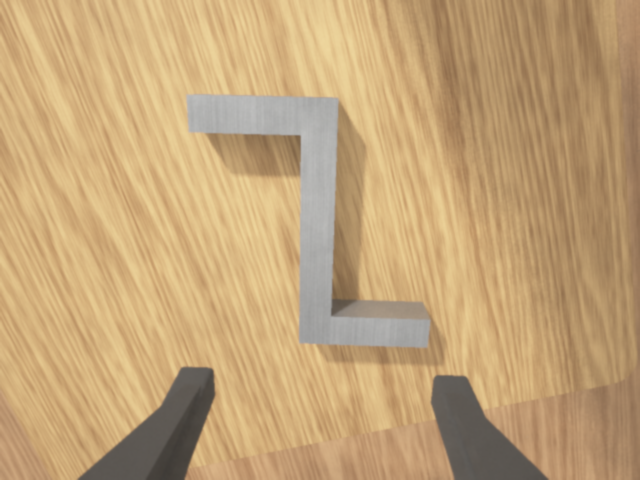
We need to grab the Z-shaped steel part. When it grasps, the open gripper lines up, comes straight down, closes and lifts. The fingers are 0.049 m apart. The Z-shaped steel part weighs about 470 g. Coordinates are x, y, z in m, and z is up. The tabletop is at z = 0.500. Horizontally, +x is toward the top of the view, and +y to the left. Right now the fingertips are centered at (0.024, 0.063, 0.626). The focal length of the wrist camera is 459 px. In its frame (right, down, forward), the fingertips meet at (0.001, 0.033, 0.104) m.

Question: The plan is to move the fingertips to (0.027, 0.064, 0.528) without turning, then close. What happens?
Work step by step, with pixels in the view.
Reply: Open fingertips: (266, 237) and (381, 240)
Their height above the table: 0.028 m
Way in: clear.
Between the pads: nothing. They close 0.009 m short of it.
Answer: The fingers miss it, and close on air.
